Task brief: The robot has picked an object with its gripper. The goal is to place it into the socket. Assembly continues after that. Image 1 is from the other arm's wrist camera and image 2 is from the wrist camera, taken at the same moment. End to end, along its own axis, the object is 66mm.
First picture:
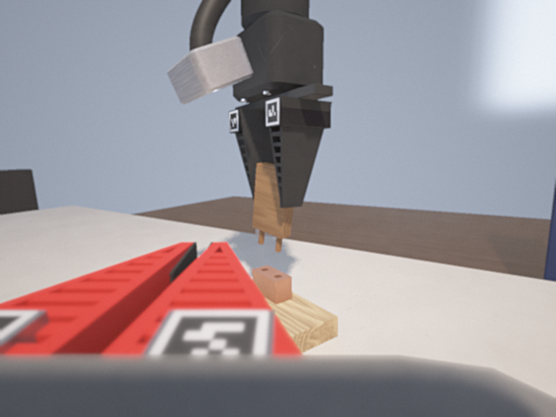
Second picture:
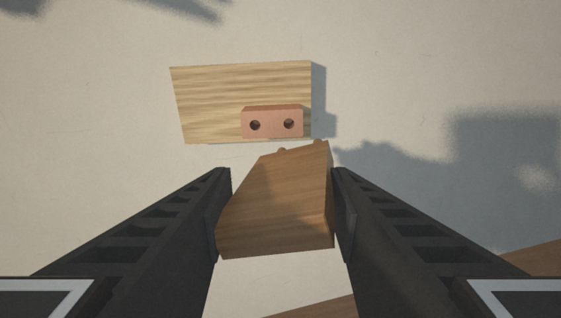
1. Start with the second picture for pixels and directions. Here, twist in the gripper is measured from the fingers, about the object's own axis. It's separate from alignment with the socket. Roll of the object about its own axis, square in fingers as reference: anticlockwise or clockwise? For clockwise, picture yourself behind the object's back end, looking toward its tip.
Anticlockwise

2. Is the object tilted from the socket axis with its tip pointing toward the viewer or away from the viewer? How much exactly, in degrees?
1° toward

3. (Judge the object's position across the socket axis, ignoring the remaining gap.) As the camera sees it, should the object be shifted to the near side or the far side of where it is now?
the near side

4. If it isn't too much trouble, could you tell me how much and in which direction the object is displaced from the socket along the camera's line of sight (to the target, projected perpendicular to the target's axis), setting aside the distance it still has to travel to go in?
8.4 mm away from the camera

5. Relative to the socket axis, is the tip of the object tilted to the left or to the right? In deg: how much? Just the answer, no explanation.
11° right

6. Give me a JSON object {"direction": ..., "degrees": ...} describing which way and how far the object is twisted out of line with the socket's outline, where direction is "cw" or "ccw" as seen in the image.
{"direction": "ccw", "degrees": 16}

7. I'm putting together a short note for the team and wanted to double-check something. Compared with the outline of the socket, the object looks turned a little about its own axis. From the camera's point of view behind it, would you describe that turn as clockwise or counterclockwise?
Counterclockwise

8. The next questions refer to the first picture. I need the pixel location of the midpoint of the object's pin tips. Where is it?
(269, 247)

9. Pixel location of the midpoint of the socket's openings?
(271, 272)

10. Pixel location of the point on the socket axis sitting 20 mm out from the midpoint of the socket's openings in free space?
(270, 247)

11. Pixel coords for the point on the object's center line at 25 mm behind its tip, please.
(272, 218)

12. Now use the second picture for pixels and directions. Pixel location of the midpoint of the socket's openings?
(271, 124)

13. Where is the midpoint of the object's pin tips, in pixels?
(299, 147)

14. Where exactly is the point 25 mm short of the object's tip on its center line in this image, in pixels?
(292, 169)

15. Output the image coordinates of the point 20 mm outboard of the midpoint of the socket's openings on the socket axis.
(270, 135)

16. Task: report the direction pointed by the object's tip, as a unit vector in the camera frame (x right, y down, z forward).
[0.19, -0.40, 0.90]

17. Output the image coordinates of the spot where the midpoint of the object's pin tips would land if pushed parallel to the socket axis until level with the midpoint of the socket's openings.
(297, 137)

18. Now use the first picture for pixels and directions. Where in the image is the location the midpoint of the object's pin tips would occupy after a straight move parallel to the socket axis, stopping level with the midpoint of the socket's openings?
(270, 265)

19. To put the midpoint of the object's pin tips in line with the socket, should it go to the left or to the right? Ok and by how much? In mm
0.5 mm right

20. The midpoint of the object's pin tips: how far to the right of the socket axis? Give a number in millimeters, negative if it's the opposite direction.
-0.5
